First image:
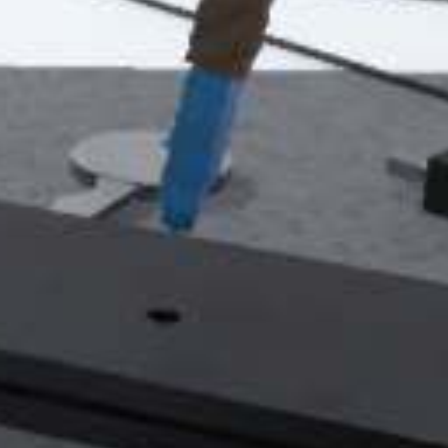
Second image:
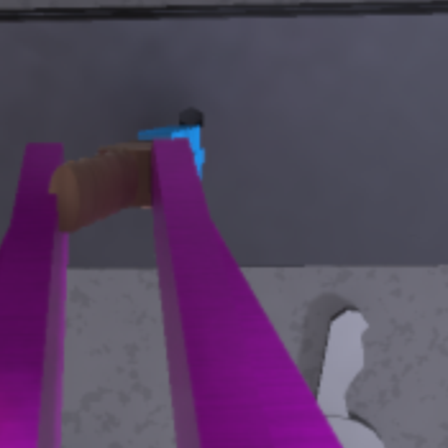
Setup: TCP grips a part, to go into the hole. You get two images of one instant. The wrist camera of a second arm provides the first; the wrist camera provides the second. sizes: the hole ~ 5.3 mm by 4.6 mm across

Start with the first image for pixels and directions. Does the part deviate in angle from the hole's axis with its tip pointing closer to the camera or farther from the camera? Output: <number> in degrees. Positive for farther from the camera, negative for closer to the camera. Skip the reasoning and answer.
18

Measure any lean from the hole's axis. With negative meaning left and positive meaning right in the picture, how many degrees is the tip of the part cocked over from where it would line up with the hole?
-8°

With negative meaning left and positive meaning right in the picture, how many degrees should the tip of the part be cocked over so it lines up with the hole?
8°

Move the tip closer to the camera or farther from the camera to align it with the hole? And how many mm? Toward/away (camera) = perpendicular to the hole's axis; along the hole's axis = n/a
closer, 2.7 mm

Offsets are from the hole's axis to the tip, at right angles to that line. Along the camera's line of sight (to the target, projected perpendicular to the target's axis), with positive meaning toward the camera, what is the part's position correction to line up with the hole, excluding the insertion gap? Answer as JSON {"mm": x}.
{"mm": 2.7}

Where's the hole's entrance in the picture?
(163, 315)

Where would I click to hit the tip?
(178, 223)

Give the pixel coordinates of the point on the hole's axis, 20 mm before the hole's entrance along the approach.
(174, 174)

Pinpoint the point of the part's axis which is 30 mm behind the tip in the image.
(226, 38)

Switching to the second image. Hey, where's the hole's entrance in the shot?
(191, 120)

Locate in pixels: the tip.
(191, 155)

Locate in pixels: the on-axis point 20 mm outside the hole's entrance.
(193, 154)

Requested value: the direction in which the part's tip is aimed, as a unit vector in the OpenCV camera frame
[0.26, -0.09, 0.96]

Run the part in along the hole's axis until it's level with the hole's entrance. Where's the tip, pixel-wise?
(189, 134)

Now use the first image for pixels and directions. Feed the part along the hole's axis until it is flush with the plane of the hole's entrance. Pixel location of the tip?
(171, 308)
